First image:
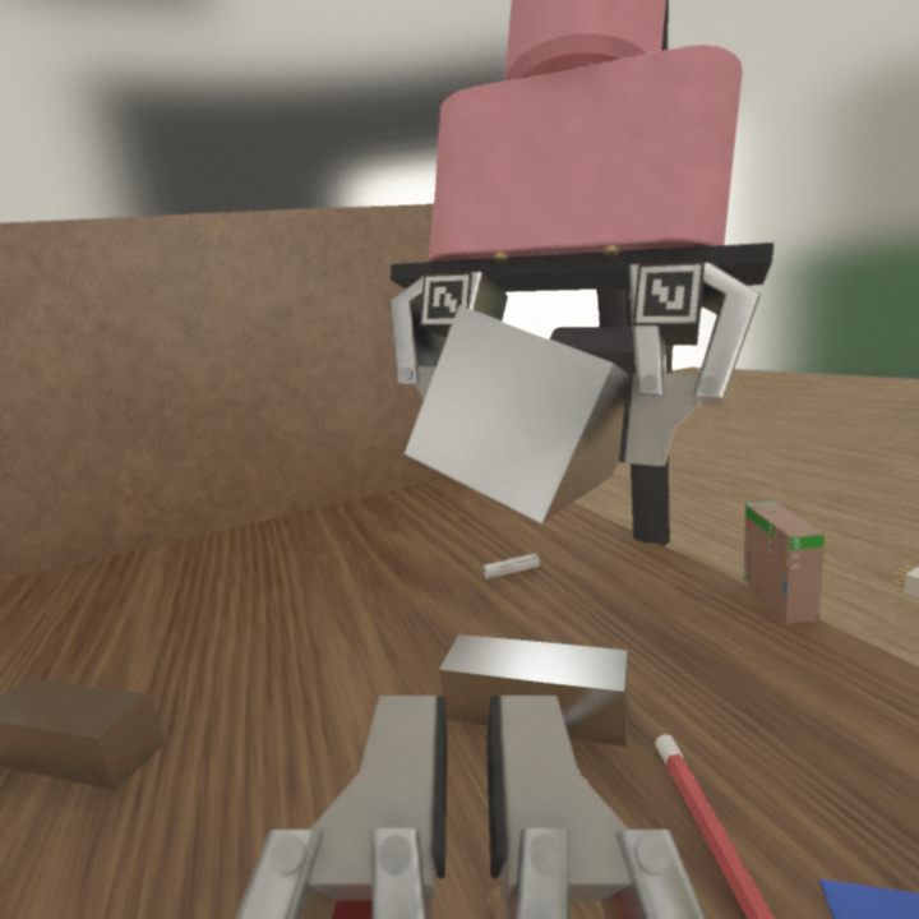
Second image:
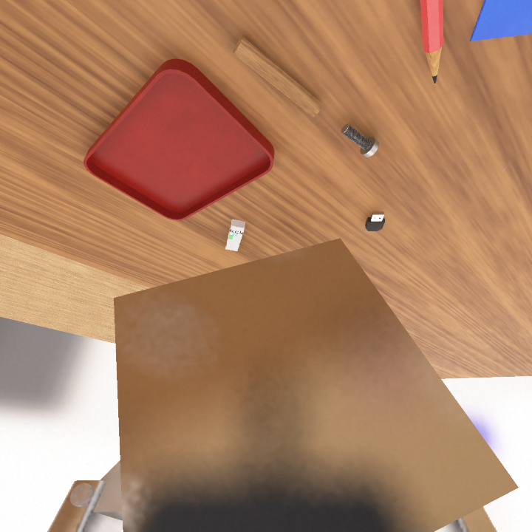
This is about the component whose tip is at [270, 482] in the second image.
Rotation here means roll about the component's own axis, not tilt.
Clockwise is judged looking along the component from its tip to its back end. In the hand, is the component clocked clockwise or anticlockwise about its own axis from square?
Clockwise
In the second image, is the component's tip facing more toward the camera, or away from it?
Away
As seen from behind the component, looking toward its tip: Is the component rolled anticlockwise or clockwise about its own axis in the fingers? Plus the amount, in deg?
Anticlockwise, 19.2°
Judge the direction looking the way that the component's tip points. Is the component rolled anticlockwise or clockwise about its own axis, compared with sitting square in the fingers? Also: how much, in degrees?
Anticlockwise, 19.2°
